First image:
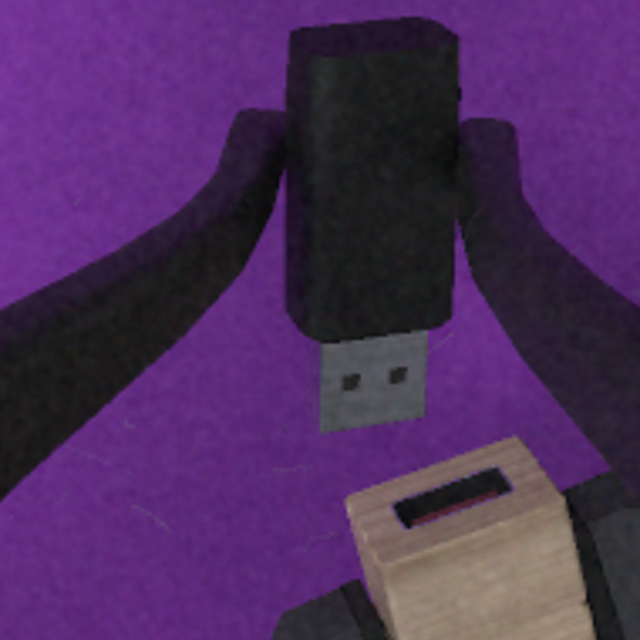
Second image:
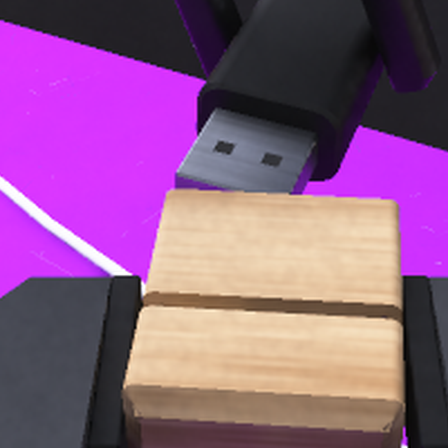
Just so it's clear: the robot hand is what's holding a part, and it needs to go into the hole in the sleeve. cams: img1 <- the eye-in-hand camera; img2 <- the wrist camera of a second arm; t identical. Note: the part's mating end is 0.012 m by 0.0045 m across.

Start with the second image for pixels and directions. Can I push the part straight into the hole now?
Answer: Not yet. Swing the part's rear end 14° left, pivoting on its tip. Twist it 3° clockwise, as seen from its rear end. Move the part 5.6 mm right and 4.8 mm toward the camera. Then slide it straight in.
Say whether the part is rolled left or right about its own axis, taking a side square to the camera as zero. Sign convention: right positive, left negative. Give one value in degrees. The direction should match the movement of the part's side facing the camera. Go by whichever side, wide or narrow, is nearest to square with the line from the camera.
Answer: -19
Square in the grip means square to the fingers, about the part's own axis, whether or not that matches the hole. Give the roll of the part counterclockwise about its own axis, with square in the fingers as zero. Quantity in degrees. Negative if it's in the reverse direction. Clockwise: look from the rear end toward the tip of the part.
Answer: 24
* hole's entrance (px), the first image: [452, 497]
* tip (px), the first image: [365, 416]
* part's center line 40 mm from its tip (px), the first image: [373, 63]
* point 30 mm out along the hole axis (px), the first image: [392, 257]
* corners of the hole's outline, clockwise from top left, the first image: [391, 504], [496, 466], [513, 491], [405, 530]
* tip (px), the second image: [228, 204]
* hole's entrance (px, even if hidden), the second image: [281, 247]
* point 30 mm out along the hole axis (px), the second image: [299, 62]
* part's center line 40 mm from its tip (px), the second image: [335, 7]
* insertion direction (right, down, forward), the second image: [-0.07, 0.49, -0.87]
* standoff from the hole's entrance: 10.3 mm
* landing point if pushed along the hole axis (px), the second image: [217, 278]
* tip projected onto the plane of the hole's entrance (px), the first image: [386, 494]
